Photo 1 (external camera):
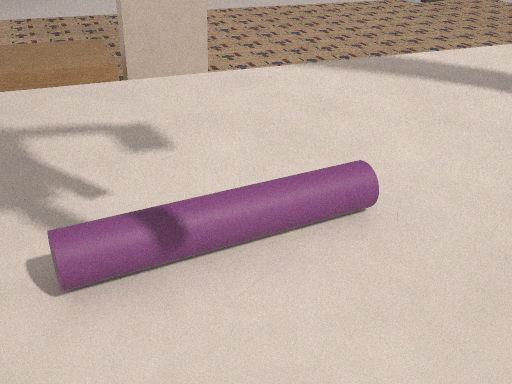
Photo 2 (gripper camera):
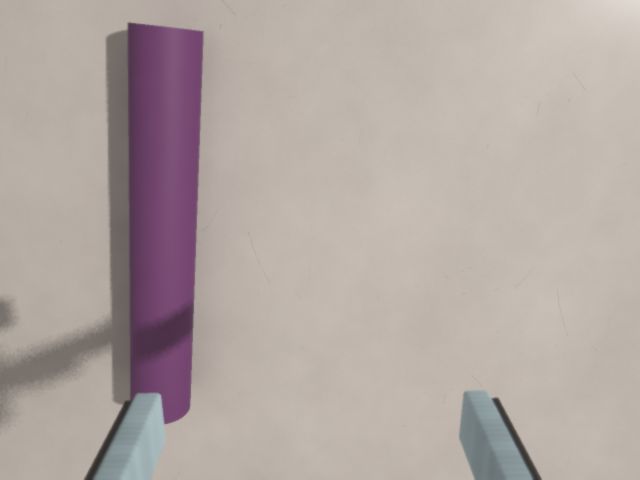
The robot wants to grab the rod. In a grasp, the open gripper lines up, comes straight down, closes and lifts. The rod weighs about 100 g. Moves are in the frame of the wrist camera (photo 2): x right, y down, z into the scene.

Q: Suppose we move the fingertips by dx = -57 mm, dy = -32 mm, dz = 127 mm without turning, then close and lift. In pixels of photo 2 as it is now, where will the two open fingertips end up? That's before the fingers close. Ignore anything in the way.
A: [119, 258] and [267, 257]

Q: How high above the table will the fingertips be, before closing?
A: 8 mm

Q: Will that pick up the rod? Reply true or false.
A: true
